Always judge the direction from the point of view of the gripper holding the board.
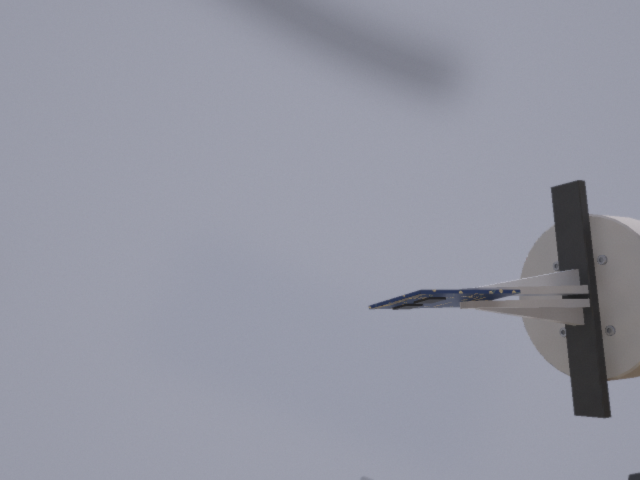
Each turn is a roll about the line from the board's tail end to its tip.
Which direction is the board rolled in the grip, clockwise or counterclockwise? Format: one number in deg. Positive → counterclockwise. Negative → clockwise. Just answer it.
-7
